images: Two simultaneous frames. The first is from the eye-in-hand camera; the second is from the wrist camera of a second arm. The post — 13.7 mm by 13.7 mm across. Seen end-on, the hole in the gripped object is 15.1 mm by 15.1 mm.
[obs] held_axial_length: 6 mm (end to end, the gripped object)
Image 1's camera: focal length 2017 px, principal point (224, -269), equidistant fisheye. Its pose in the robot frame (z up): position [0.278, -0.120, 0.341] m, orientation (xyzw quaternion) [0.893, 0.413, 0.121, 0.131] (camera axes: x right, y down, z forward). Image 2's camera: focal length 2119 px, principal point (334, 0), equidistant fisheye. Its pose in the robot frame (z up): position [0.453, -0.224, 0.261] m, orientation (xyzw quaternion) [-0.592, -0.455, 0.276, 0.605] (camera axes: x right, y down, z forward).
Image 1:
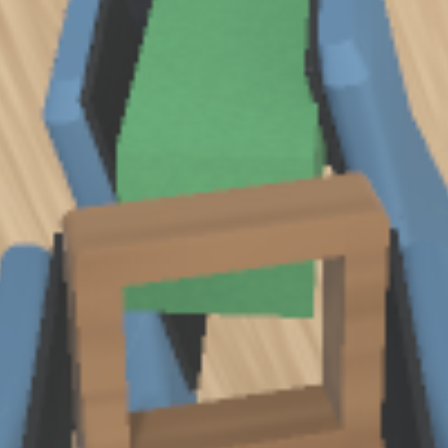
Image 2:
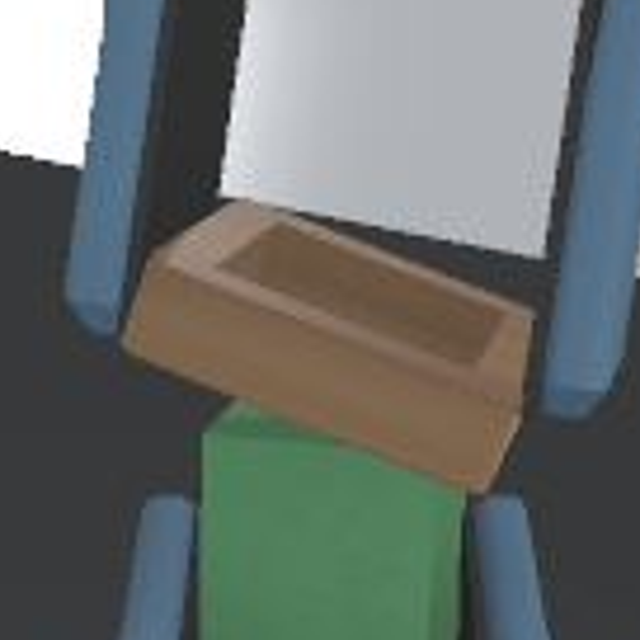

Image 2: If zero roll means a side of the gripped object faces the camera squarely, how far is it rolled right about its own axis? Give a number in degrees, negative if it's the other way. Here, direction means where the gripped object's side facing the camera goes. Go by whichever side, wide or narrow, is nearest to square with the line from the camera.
-6
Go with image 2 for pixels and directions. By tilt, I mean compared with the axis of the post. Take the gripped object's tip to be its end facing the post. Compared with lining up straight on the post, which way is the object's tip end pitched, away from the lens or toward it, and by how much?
Away from the lens, 3°
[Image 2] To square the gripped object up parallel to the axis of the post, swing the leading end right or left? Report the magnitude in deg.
Right, 17°
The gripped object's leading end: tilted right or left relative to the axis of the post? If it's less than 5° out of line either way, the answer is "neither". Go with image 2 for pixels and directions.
Left
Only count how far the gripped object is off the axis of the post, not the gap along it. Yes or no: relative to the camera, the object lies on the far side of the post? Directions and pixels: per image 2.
No
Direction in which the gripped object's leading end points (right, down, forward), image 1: [-0.22, -0.32, 0.92]
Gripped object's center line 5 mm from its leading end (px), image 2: (365, 300)
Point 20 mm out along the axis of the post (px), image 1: (187, 415)
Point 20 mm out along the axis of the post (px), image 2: (355, 84)
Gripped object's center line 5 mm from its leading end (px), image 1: (234, 356)
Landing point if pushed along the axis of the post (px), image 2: (334, 434)
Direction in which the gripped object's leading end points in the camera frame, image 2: [-0.33, 0.93, 0.13]
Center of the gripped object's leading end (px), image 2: (336, 378)
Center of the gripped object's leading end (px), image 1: (218, 315)
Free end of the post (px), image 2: (342, 413)
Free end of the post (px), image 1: (215, 237)
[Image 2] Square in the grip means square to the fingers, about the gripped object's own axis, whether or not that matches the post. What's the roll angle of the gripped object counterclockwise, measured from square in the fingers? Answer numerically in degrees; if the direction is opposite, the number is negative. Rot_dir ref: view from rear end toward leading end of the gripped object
0
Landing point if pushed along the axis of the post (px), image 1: (222, 288)
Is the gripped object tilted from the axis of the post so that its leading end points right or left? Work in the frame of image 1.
Left
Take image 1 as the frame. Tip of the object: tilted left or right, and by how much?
Left by 17°
